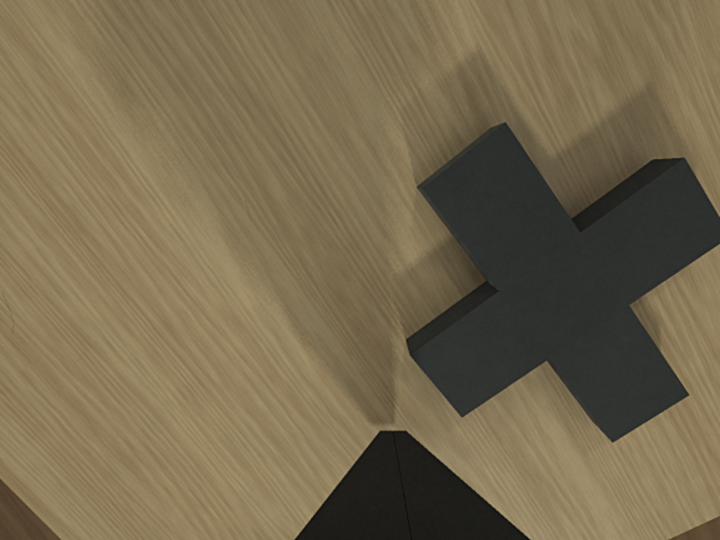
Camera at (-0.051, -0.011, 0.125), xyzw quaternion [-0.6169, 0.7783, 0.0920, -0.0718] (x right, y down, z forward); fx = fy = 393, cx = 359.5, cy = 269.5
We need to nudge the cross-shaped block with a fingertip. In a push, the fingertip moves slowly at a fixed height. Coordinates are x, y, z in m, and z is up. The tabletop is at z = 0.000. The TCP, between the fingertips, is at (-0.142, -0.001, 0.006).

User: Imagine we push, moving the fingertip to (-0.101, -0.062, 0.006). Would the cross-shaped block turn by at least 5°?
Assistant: No

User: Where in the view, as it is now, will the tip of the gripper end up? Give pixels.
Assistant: (554, 295)

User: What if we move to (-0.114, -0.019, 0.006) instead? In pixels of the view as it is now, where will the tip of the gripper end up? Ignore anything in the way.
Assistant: (427, 360)
